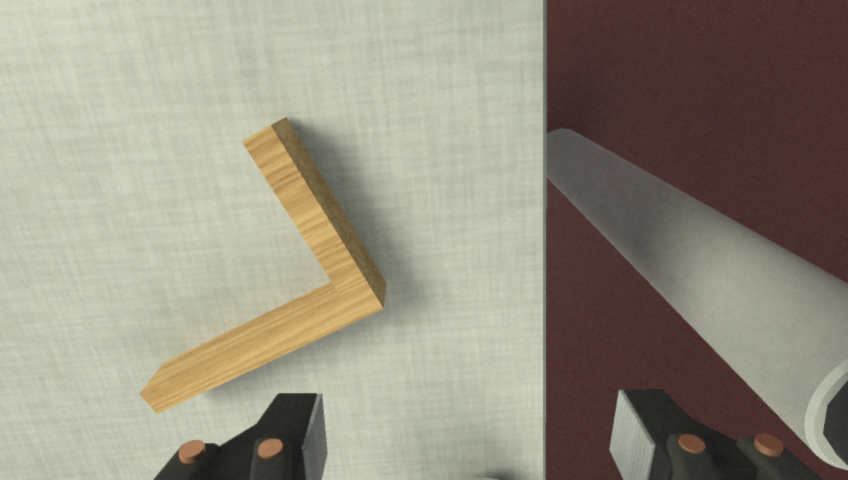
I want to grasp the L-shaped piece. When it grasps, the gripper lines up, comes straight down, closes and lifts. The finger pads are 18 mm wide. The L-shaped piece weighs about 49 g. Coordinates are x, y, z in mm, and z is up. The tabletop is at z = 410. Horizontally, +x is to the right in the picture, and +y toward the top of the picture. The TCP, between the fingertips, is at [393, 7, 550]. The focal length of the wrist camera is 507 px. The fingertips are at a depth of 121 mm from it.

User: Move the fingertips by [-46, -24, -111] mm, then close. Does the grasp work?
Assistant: No.

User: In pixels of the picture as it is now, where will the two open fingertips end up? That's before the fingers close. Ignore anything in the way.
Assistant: [269, 298] and [419, 296]

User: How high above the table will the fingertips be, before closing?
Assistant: 29 mm

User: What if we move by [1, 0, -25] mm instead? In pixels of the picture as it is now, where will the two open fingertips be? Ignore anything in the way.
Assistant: [343, 361] and [584, 358]
